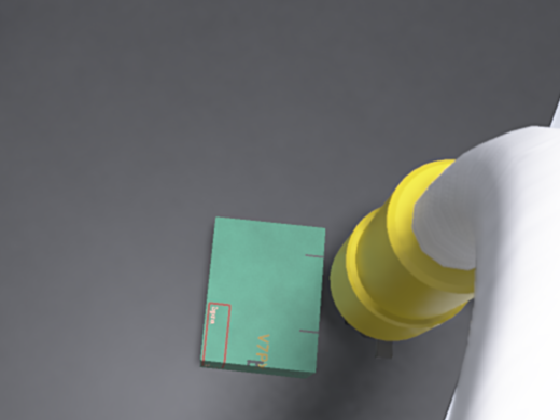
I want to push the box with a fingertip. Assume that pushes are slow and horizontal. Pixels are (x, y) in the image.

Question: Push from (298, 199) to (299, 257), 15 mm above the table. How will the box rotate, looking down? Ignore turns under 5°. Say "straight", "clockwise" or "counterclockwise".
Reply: clockwise
